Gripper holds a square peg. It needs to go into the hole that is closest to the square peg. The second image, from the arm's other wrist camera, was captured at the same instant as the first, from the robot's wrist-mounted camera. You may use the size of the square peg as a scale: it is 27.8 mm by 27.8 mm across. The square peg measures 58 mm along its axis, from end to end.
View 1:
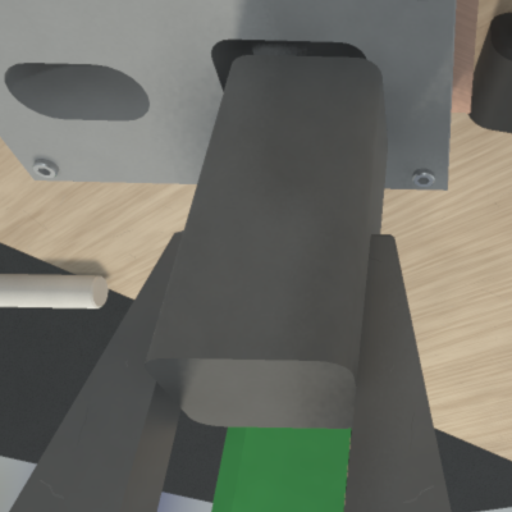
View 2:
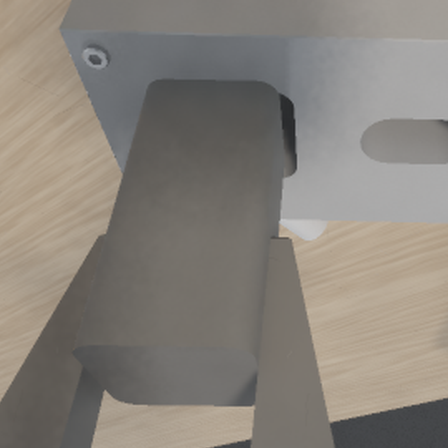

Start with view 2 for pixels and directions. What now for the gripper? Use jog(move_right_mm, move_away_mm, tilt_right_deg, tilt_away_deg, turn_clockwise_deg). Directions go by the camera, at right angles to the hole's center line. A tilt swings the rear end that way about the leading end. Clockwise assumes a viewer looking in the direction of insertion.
jog(3.4, 2.3, 0, 0, 0)
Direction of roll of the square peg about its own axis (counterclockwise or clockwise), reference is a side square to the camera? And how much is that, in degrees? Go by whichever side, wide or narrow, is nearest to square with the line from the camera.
15° counterclockwise
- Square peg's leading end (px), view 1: (314, 111)
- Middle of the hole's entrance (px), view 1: (298, 99)
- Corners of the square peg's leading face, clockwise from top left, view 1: (225, 54), (380, 58), (389, 159), (259, 156)
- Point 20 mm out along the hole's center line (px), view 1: (282, 180)
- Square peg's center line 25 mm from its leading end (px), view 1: (296, 214)
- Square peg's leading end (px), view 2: (220, 128)
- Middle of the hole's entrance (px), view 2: (234, 137)
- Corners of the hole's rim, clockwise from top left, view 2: (158, 88), (293, 92), (297, 178), (184, 176)
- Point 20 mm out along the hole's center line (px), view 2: (223, 207)
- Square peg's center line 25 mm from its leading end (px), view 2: (205, 219)
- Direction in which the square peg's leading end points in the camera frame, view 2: [0.01, -0.83, 0.56]
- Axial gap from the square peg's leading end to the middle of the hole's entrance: 0.02 cm
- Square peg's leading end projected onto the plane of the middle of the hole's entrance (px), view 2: (220, 127)
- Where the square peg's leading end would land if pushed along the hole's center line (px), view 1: (314, 110)
